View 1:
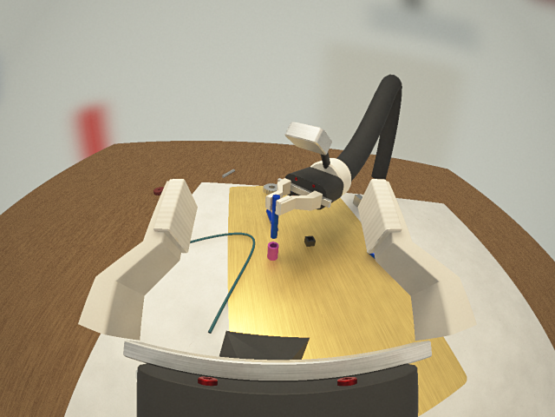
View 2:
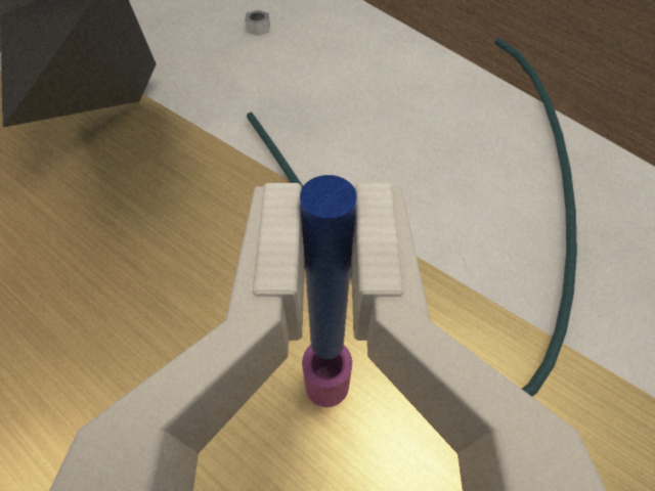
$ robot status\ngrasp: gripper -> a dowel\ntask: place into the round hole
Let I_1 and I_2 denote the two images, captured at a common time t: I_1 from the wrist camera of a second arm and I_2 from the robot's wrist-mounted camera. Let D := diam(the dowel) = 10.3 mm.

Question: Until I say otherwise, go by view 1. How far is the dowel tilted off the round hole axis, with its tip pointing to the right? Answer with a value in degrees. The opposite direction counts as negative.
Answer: 0

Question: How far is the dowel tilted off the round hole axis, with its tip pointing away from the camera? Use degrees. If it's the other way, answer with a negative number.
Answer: 0

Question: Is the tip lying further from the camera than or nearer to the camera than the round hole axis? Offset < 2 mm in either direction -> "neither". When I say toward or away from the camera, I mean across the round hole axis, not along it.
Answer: neither

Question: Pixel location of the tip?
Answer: (273, 236)

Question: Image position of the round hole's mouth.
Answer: (273, 245)

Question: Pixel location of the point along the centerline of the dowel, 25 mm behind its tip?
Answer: (274, 223)

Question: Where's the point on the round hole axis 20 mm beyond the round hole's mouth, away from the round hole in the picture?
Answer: (274, 234)

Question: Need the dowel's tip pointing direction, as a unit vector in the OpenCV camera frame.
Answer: [-0.06, 0.86, 0.51]

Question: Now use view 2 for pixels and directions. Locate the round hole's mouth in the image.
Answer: (327, 362)

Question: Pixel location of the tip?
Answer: (327, 343)

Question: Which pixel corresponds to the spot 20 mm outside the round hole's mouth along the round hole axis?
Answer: (327, 339)

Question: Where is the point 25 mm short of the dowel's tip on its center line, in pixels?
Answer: (327, 306)

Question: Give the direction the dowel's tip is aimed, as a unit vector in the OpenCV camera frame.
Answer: [0.00, 0.57, 0.82]

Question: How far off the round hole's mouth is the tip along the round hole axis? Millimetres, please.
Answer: 16.5 mm

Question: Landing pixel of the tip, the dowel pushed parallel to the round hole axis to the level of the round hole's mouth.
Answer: (327, 361)

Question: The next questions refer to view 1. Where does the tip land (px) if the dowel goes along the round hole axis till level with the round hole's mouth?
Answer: (273, 245)
